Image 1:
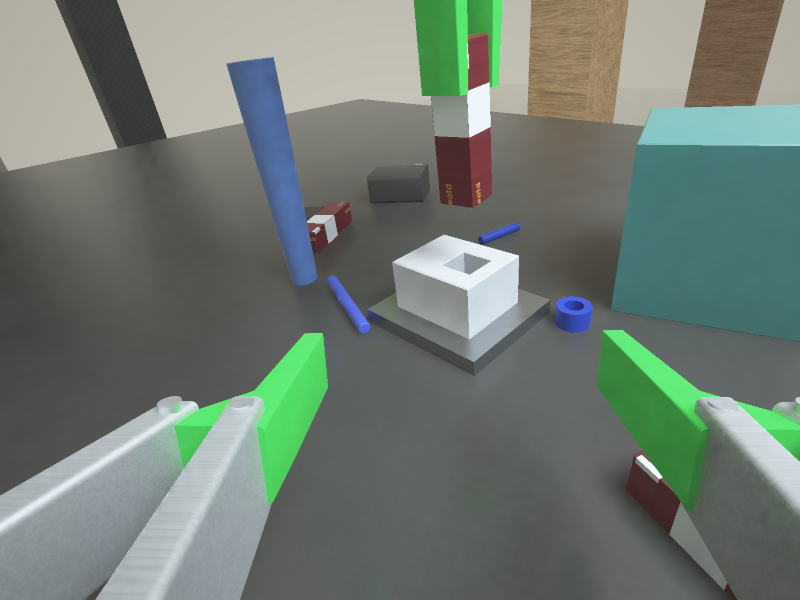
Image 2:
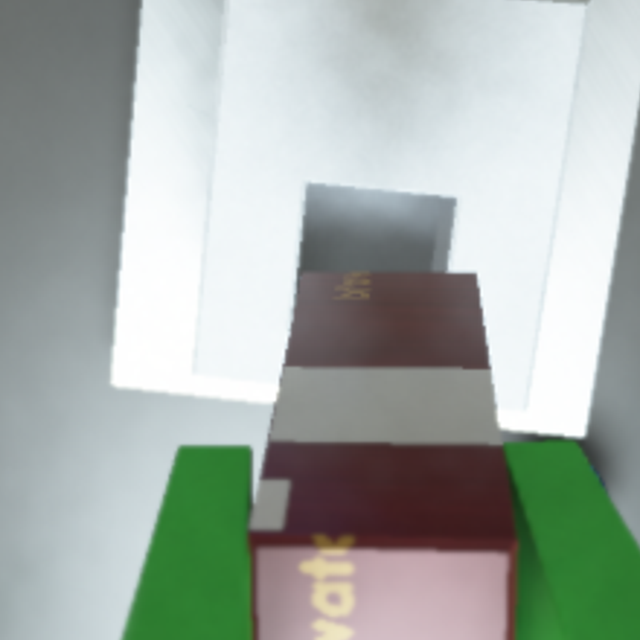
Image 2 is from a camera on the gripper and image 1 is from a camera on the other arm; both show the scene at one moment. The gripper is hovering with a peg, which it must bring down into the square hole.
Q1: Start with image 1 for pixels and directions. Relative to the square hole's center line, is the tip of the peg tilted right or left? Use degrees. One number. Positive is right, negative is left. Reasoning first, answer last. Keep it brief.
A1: Tip at [466, 199]
30 mm back along its center line: [462, 133]
If it were straight, that would be at [464, 132]
The difference has a component of 1.5 px left
At about 2.37 px/mm, that's 1.5 / 2.37 = 0.6 mm
Its rear end leans asin(0.6 / 30) = 1° that way, so its tip points right
=> 1
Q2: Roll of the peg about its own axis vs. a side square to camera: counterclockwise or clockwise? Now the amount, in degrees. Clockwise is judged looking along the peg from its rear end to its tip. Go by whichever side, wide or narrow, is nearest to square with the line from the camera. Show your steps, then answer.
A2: Across its tip, its midline runs from [452, 197] to [481, 202]
Square to the camera, that would run from [449, 201] to [483, 198]
So it's rolled about 33° clockwise
=> clockwise, 33°
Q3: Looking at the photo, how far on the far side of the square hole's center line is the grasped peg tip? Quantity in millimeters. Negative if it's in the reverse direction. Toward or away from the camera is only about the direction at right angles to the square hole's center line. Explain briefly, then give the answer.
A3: Image 1: tip at [466, 199], square hole at [466, 262]
Image 2: tip at [388, 352], square hole at [373, 262]
Let g be the gap along the axis, d the offset away from image 1's camera, and s the offset to the right in image 1
s ≈ 1.1 mm
In image 1 it looks 28.7 mm out along the axis: 0.89 g + 0.46 d = 28.7
In image 2 it looks 0.9 mm across the axis (right is positive): 0.88 d + 0.48 s = 0.9
Solving: g = 32.0 mm, d = 0.4 mm
=> 0.4
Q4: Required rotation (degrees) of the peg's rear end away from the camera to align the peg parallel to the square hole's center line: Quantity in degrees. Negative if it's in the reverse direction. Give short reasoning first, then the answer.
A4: If it were straight, the peg would be seen about 71° from end-on
It's seen about 69° from end-on
Its rear end leans 71 - 69 = 2° closer to the camera, so its tip points farther from the camera
=> 2
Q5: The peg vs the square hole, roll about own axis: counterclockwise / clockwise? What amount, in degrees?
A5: counterclockwise, 7°
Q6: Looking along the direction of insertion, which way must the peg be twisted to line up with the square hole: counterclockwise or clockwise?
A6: clockwise
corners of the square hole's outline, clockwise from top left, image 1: [441, 264], [463, 251], [491, 260], [469, 274]
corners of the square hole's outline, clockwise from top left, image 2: [306, 183], [457, 198], [438, 341], [291, 325]
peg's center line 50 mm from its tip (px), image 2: [383, 561]
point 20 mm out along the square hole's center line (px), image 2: [376, 312]
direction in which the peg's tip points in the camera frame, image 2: [0.14, -0.29, 0.95]
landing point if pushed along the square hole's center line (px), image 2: [381, 268]
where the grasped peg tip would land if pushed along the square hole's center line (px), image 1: [468, 261]
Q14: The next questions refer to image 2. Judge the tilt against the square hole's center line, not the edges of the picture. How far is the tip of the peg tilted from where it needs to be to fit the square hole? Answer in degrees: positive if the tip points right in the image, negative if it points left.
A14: +2°
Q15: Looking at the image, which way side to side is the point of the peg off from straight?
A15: Right
